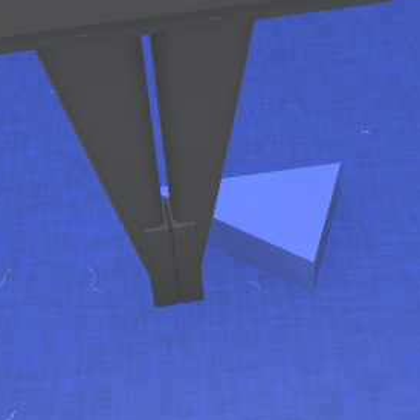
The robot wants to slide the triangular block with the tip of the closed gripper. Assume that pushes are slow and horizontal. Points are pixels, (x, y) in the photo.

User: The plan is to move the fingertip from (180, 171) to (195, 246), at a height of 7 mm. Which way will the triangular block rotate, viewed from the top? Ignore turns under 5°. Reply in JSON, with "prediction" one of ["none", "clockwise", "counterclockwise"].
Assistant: {"prediction": "counterclockwise"}
